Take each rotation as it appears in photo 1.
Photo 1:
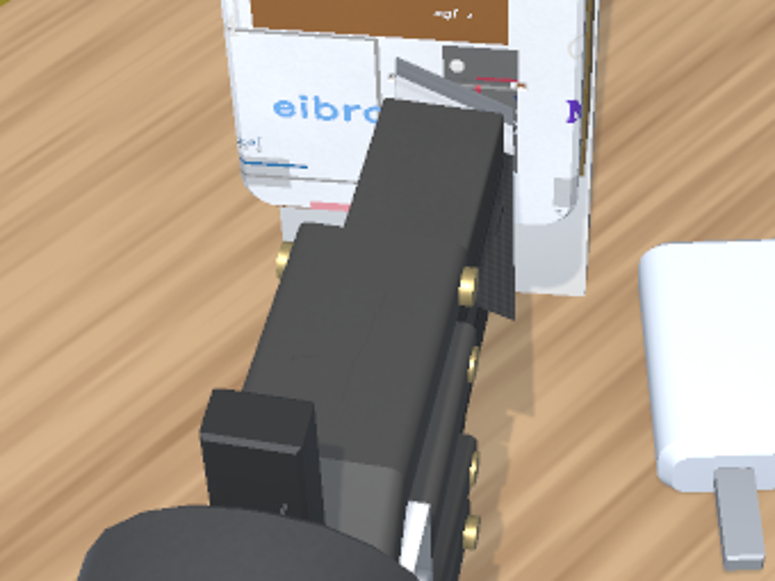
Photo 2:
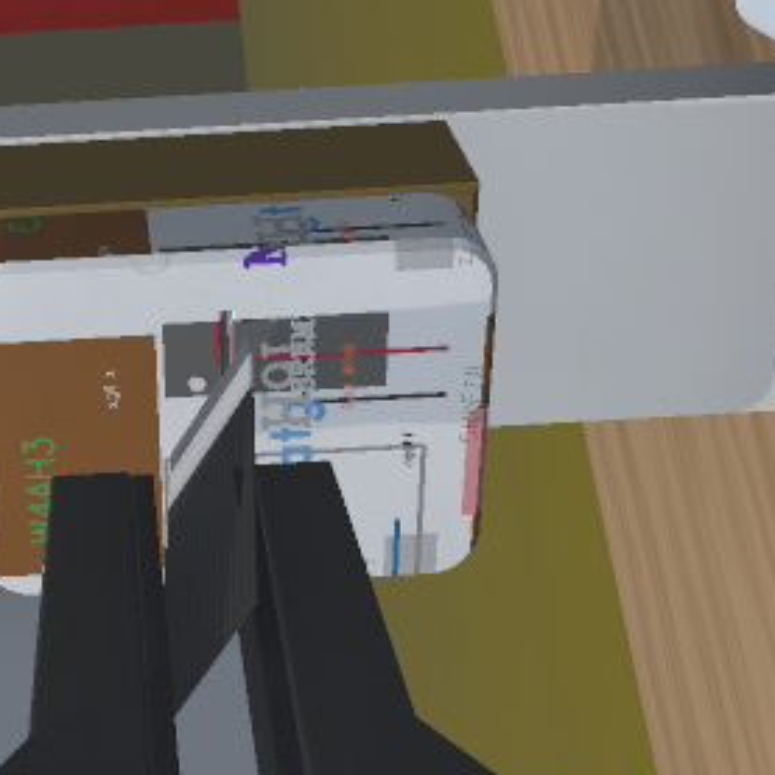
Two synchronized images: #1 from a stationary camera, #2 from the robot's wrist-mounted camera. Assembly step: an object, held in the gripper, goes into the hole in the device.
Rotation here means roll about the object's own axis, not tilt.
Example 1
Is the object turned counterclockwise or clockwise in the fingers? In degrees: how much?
30° clockwise
